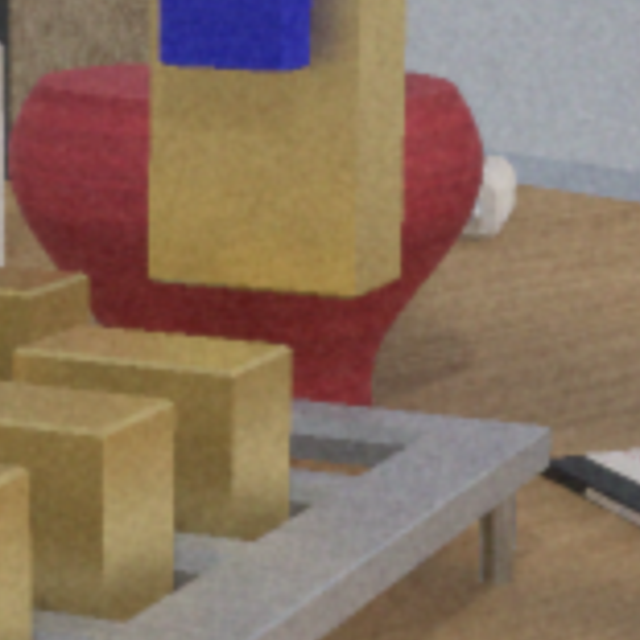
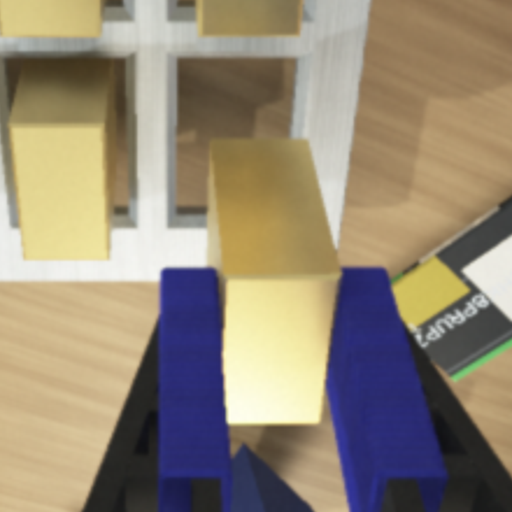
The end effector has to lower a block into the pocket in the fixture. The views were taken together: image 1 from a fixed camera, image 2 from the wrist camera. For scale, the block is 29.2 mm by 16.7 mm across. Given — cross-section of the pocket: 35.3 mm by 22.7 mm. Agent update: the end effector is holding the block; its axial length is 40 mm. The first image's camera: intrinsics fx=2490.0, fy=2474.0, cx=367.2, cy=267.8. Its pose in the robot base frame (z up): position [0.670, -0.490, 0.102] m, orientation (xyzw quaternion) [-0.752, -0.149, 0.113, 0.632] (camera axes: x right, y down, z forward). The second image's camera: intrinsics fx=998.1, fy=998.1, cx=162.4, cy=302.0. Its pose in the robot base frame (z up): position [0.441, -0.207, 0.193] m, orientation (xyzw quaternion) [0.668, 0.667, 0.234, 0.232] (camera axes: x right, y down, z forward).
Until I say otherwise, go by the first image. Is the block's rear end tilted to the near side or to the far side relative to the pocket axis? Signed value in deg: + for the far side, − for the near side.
0
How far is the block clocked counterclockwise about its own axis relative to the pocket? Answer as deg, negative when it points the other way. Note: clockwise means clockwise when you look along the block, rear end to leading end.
0
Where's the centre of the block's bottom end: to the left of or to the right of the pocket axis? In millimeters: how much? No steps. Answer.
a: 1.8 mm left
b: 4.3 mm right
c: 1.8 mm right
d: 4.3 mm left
c
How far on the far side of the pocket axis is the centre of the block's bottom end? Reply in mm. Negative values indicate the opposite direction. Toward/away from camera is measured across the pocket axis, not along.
1.8
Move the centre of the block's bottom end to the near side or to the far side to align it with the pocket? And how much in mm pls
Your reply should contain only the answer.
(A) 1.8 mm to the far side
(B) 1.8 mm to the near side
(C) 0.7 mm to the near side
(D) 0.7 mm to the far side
B
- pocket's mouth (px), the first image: (260, 437)
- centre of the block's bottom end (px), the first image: (275, 281)
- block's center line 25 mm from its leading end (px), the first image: (278, 95)
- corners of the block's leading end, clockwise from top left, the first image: (155, 281), (205, 264), (393, 281), (351, 299)
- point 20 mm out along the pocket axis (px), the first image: (261, 291)
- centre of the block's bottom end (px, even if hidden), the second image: (253, 208)
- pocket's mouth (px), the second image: (234, 145)
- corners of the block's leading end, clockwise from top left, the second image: (213, 140), (303, 139), (290, 270), (208, 271)
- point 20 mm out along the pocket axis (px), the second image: (240, 201)
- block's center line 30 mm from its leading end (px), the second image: (269, 313)
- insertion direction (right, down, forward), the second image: [0.00, -0.62, 0.78]
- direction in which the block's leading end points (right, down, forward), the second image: [-0.01, -0.62, 0.78]
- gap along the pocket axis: 21.1 mm
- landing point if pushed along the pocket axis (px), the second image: (246, 149)
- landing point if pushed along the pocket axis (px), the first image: (273, 434)
